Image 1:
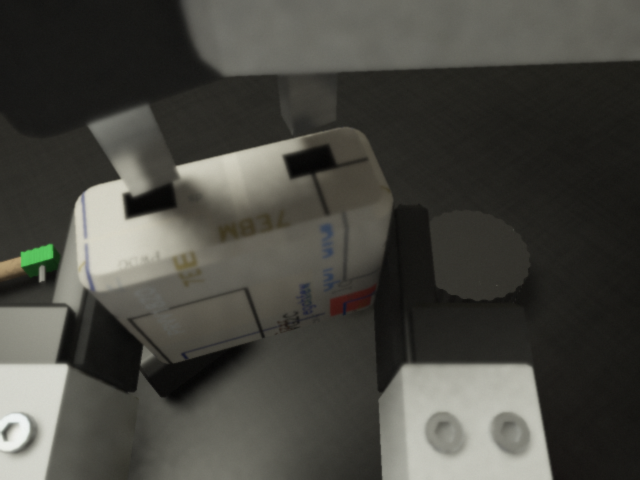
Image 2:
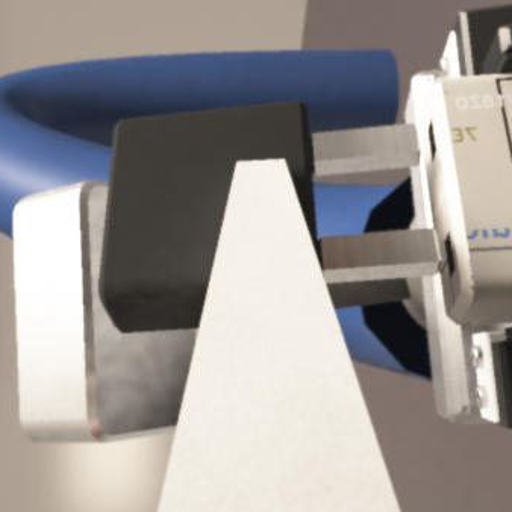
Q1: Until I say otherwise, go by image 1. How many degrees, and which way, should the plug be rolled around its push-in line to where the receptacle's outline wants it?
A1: 9° clockwise.
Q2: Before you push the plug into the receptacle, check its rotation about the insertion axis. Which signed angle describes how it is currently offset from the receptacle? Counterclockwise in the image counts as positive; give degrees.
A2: +9°
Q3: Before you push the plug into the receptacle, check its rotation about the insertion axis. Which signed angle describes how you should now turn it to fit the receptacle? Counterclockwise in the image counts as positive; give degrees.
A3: -9°
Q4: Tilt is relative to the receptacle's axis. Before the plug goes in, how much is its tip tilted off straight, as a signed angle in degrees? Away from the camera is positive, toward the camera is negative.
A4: +3°
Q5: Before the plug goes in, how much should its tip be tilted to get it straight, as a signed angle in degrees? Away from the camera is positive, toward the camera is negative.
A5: -3°
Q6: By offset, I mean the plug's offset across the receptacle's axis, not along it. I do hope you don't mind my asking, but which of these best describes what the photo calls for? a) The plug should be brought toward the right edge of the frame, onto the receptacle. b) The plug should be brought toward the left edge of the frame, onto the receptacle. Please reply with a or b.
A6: b
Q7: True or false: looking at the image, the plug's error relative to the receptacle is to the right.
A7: True
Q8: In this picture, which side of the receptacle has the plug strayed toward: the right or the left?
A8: It has strayed toward the right.
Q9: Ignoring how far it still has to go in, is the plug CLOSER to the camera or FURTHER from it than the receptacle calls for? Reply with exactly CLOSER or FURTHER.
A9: FURTHER
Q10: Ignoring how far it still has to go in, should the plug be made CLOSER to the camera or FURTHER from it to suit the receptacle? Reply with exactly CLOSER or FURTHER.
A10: CLOSER
